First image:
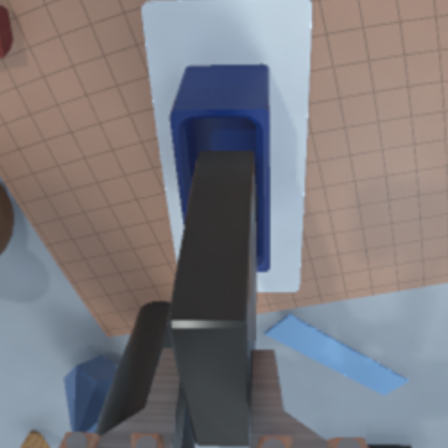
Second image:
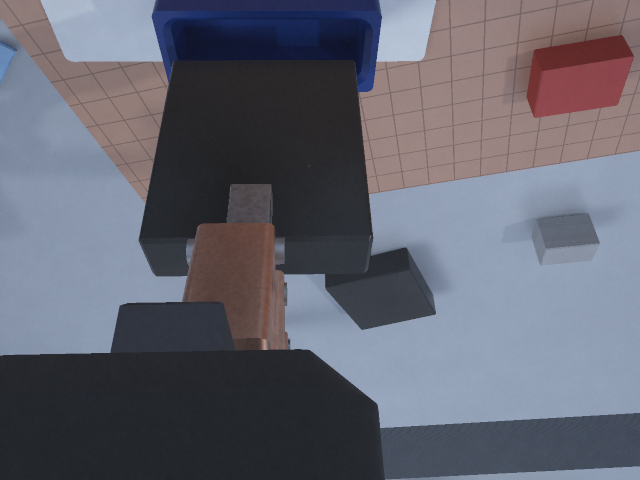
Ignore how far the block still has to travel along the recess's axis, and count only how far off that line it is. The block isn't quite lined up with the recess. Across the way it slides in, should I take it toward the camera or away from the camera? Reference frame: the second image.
toward
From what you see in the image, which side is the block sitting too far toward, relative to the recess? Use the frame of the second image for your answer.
The left
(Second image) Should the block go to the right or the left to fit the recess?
It should go to the right.
